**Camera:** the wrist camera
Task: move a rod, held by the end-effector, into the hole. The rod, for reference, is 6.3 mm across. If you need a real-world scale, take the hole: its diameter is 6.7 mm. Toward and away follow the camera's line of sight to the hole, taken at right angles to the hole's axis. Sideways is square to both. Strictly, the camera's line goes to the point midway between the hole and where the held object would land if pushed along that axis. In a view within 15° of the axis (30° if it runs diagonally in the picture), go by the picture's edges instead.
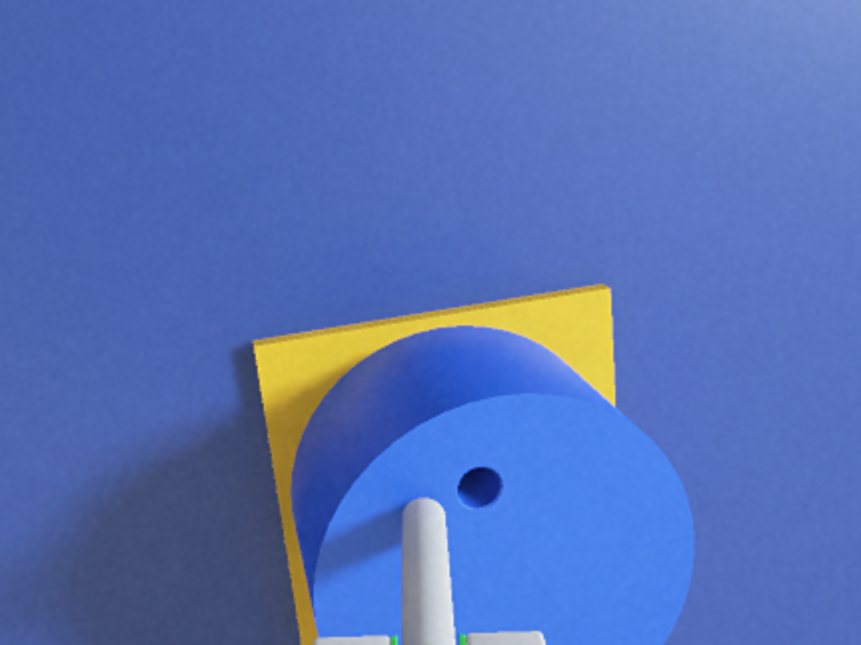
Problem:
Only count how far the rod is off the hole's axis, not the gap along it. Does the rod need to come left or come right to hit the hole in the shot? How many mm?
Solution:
Right, 9.3 mm
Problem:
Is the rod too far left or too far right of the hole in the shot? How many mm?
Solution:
Left, 9.3 mm
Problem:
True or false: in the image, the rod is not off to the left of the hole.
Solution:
False
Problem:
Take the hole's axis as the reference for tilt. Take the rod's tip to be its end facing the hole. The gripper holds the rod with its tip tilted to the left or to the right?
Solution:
The tip is tilted to the right.
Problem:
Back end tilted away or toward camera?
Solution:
toward
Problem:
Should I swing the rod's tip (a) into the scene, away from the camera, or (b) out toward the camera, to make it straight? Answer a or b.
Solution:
b
